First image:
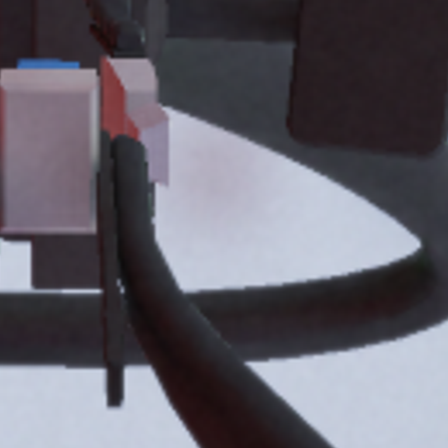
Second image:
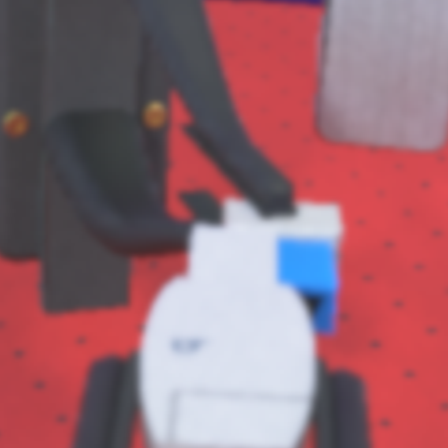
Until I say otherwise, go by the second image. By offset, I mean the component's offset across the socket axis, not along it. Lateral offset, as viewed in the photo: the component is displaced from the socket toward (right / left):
Left

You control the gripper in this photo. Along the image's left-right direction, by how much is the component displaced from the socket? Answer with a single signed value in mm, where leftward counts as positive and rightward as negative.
+6 mm

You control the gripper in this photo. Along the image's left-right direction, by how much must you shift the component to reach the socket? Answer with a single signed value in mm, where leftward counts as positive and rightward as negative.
-6 mm

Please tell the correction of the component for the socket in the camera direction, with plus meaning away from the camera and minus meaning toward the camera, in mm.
+14 mm

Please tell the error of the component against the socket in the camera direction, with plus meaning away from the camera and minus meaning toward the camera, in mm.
-14 mm

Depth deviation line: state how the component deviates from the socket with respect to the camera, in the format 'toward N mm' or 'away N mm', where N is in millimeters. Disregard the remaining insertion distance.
toward 14 mm

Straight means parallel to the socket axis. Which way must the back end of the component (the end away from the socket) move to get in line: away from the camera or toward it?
Toward it

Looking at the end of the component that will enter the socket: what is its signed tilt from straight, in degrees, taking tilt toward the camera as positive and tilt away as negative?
4°

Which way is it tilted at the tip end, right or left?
right

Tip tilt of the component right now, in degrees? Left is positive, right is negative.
-2°

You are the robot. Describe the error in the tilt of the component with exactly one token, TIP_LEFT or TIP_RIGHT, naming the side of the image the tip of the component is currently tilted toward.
TIP_RIGHT
